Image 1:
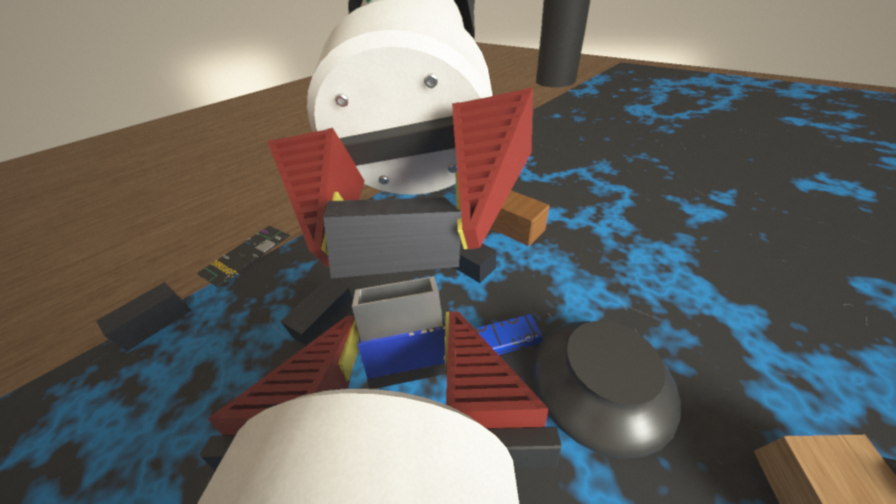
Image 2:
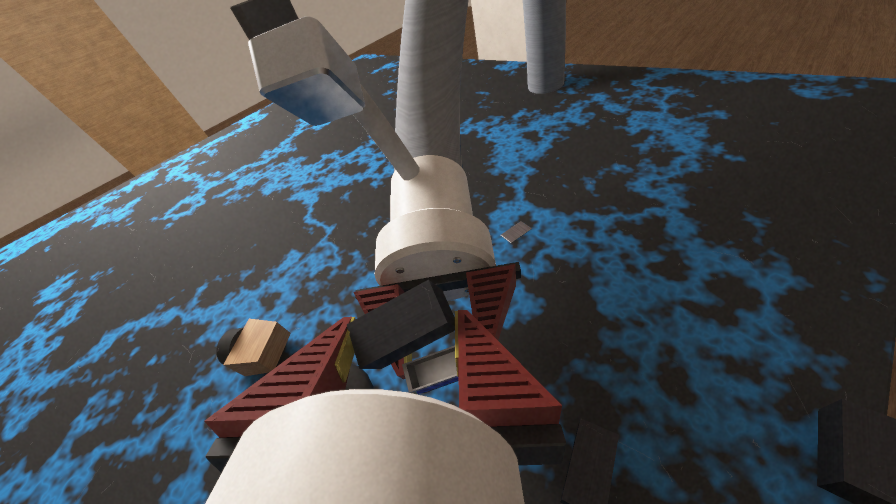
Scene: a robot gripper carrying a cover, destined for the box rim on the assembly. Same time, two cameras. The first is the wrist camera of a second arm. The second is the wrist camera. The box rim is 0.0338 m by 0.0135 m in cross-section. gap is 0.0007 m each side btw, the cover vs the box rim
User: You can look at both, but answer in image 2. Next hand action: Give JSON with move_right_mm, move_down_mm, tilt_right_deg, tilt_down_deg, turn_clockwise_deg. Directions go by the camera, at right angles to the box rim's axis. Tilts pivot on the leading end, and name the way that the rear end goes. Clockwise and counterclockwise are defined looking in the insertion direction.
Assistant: {"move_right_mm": 7.9, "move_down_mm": 15.5, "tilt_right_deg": 8, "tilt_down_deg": -1, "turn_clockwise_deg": 6}

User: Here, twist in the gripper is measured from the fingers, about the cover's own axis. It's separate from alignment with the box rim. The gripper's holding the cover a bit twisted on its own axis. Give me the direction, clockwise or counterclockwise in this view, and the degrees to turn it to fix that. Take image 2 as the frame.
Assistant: Clockwise, 22°

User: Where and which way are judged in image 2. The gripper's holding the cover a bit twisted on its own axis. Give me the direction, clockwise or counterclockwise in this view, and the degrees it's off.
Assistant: Counterclockwise, 22°

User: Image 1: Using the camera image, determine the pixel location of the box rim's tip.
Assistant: [395, 290]

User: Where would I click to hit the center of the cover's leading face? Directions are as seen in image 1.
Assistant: [394, 260]

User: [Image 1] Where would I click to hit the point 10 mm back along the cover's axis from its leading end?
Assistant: [393, 232]

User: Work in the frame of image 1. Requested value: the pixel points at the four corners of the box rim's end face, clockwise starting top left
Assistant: [355, 289], [434, 276], [438, 291], [352, 306]

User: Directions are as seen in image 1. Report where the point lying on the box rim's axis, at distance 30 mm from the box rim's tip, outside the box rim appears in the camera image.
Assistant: [382, 221]

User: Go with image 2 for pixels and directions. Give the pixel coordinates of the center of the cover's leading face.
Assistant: [412, 328]

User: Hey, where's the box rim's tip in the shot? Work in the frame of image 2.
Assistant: [437, 366]

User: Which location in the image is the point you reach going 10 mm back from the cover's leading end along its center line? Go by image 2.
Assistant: [403, 326]

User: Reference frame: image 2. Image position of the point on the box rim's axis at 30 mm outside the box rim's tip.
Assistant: [424, 364]

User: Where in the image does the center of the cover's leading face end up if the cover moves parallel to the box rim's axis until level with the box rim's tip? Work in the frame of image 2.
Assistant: [422, 334]

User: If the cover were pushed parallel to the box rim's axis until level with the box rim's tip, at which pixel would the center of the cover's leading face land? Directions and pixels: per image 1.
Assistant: [404, 311]

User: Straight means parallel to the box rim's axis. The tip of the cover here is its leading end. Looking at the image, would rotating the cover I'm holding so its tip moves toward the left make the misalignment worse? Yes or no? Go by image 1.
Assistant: Yes
